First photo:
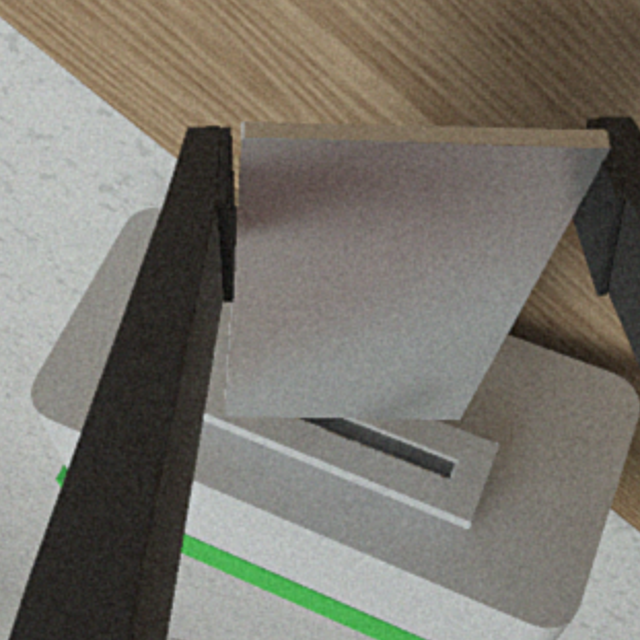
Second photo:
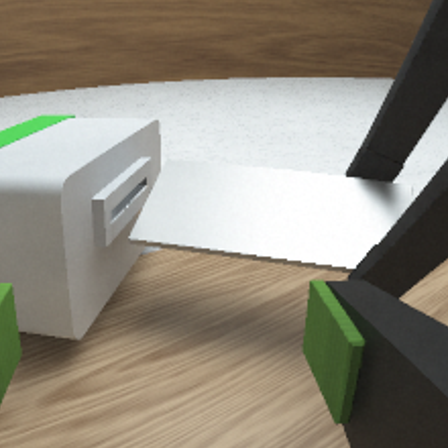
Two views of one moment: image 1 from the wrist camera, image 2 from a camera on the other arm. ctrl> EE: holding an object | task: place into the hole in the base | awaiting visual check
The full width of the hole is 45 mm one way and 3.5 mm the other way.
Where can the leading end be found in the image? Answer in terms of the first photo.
[342, 411]
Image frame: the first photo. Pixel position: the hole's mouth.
[341, 425]
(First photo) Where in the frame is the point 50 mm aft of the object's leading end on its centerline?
[377, 294]
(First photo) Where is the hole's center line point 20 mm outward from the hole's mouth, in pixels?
[343, 383]
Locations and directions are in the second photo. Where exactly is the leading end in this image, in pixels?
[149, 198]
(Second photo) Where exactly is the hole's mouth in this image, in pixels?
[131, 197]
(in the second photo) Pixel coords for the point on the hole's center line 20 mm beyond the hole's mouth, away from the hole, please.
[184, 200]
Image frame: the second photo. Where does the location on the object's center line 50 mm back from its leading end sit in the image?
[286, 213]
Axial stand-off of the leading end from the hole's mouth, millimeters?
6.8 mm
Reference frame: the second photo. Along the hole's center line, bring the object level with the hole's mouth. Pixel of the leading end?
[131, 197]
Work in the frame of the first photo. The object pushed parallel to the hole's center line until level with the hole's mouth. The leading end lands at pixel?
[341, 425]
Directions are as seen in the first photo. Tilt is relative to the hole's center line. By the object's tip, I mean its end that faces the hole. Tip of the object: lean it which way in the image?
Right
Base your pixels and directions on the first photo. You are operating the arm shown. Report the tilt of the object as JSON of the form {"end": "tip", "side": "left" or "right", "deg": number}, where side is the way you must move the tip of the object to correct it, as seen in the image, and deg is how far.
{"end": "tip", "side": "right", "deg": 5}
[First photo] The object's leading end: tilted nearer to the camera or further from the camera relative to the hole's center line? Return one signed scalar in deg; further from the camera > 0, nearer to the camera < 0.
+1
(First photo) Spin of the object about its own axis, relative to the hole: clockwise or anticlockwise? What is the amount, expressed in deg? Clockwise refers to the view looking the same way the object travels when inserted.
Anticlockwise, 24°
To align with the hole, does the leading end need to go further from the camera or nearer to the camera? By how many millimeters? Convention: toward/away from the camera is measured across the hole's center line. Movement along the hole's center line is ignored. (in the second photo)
0.0 mm
